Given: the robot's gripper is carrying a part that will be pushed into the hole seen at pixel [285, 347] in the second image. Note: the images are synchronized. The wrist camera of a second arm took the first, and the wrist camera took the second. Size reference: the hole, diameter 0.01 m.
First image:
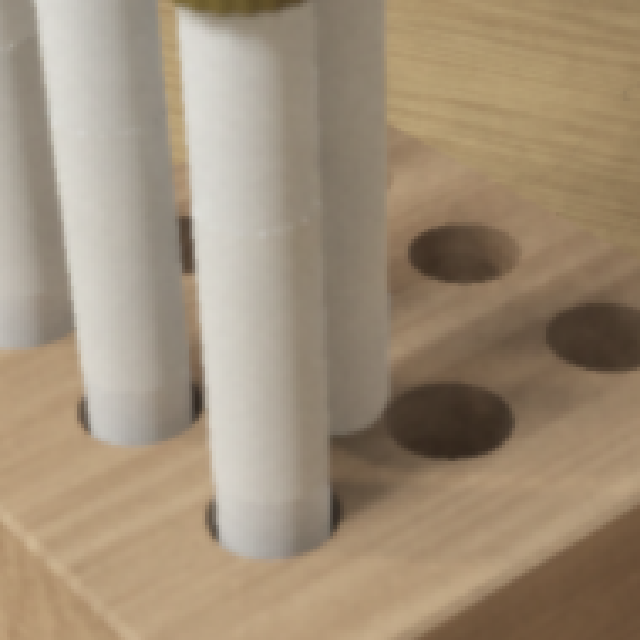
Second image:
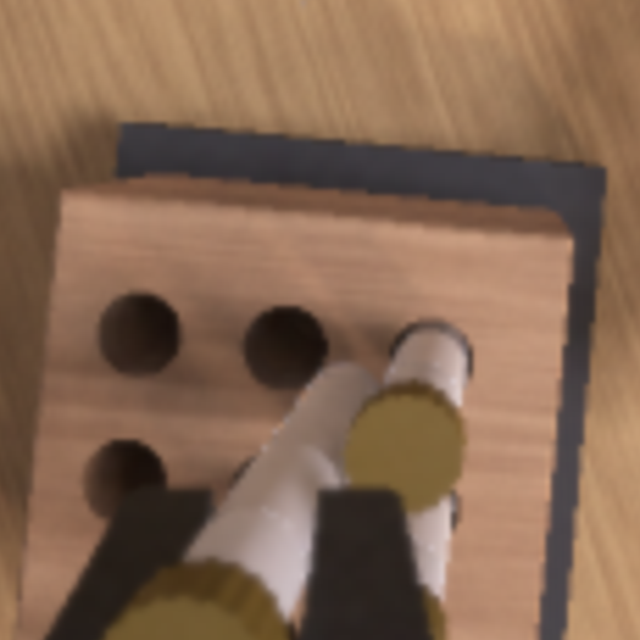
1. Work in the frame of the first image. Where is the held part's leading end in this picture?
[334, 405]
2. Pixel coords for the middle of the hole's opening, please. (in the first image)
[449, 420]
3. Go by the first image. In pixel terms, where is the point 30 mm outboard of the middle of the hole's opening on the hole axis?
[456, 64]
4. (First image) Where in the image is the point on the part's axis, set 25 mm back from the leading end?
[326, 108]
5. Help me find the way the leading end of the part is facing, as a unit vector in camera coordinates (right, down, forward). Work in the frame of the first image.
[0.04, 0.81, 0.59]
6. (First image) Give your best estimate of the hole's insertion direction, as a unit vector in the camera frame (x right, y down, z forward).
[0.04, 0.81, 0.59]
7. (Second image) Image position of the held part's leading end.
[344, 396]
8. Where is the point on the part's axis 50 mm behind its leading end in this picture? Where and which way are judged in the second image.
[280, 510]
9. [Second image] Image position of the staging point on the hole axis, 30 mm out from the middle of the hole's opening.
[240, 395]
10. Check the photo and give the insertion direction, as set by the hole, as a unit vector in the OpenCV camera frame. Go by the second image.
[0.00, 0.04, 1.00]
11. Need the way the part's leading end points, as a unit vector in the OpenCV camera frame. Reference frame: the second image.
[0.00, 0.04, 1.00]
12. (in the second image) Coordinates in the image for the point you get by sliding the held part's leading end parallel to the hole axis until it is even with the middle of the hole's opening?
[347, 392]
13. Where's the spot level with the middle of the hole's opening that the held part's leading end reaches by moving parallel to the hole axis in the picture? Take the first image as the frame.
[335, 433]
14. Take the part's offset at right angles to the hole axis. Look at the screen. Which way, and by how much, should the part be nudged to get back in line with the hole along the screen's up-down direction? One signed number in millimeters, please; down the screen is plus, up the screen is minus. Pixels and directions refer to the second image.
-5 mm
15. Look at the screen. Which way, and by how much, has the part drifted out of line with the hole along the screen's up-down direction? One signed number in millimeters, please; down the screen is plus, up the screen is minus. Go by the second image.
+5 mm
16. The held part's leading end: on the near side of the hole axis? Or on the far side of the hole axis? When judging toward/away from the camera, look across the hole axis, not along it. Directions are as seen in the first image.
near side
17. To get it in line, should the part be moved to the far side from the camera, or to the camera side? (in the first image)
To the far side from the camera, 2 mm.
